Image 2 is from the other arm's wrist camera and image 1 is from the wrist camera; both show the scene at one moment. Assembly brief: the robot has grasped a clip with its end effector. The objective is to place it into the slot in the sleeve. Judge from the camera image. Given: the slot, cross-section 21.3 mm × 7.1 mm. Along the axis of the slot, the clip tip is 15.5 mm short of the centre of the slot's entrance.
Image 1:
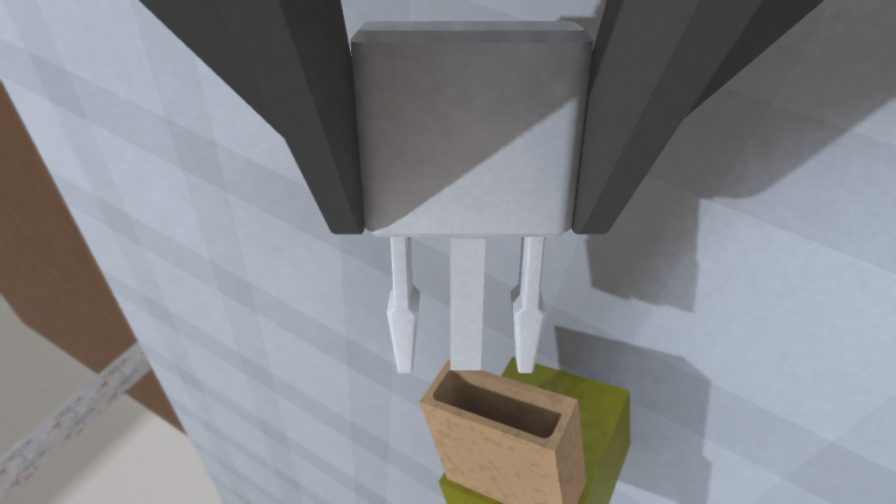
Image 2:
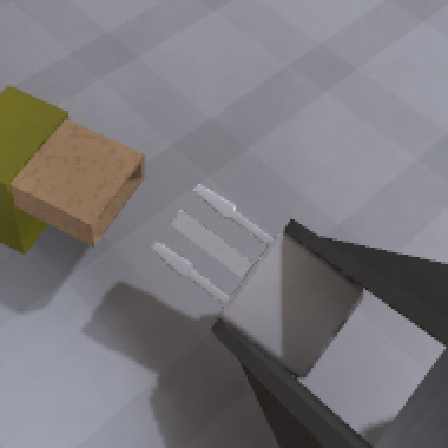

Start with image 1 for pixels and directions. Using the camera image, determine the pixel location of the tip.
(464, 357)
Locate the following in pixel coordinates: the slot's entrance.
(496, 400)
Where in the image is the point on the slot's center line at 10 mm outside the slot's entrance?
(486, 359)
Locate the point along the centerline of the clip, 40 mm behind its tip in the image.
(470, 62)
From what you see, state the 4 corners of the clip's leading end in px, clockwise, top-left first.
(400, 344), (527, 344), (533, 372), (397, 372)
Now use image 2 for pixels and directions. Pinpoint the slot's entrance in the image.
(119, 200)
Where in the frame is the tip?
(175, 216)
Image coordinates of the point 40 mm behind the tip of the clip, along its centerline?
(319, 324)
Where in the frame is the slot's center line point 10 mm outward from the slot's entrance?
(155, 217)
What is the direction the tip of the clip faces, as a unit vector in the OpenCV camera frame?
[-0.79, -0.58, 0.19]
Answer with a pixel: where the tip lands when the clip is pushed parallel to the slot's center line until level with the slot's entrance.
(119, 188)
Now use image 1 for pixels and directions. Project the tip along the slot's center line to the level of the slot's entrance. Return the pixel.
(482, 424)
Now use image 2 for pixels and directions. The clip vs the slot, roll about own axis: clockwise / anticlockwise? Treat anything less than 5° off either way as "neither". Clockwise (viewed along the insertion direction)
Anticlockwise
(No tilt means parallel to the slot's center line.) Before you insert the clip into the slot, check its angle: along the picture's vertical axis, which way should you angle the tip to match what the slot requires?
Down
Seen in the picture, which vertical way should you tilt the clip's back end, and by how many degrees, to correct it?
Up, 11.2°
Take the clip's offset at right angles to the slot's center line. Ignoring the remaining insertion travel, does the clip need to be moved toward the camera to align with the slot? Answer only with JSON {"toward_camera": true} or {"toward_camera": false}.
{"toward_camera": false}
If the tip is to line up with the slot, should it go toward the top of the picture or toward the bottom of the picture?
Down
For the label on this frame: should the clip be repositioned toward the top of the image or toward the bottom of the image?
Bottom
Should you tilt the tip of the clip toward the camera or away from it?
away
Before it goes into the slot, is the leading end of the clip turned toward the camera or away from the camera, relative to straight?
toward
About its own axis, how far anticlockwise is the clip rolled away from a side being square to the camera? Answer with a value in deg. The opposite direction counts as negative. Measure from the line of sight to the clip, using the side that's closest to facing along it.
2.8
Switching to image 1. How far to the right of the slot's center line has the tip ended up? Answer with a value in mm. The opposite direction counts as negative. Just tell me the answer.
-3.0
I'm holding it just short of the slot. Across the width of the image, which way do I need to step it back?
To the right.
